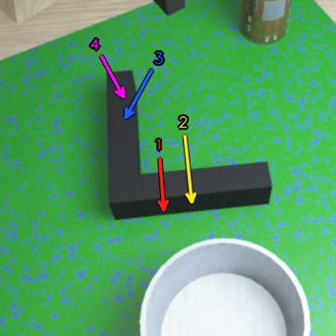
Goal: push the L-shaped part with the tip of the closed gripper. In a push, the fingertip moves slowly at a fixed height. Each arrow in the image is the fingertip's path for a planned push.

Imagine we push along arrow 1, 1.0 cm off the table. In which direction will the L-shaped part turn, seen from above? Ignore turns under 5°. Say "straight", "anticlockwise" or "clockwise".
straight
